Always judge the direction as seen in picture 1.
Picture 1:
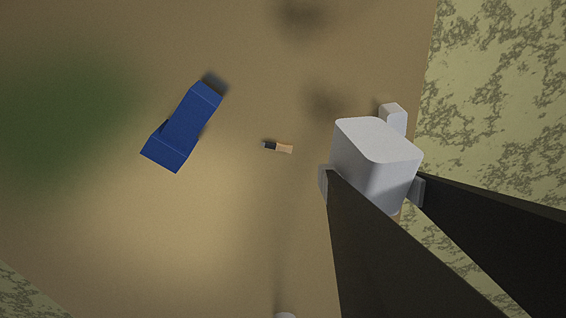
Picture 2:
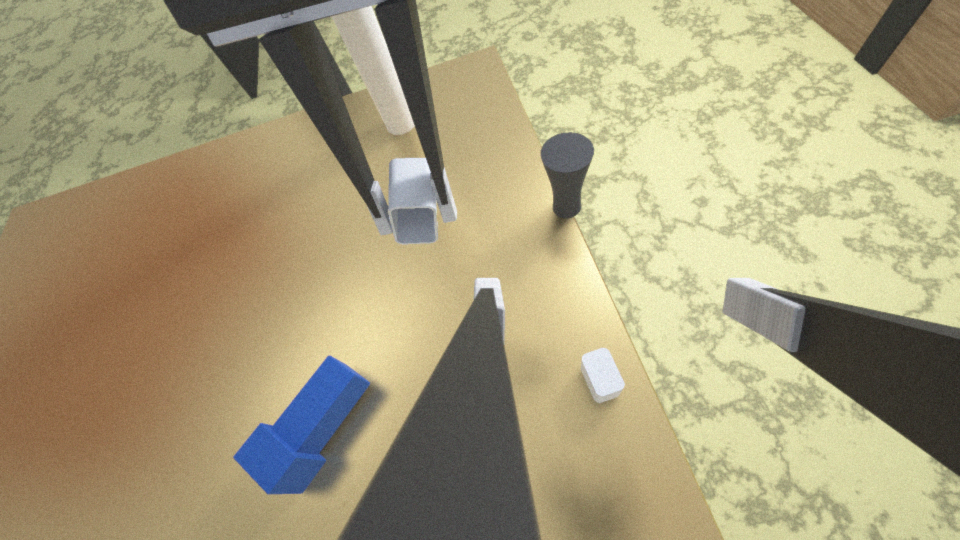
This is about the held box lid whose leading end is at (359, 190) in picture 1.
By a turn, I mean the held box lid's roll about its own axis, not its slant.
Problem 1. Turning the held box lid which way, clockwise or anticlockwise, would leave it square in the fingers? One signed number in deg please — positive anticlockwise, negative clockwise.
-13.5

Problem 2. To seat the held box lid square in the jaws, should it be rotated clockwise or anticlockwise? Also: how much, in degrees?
Clockwise, 13.5°
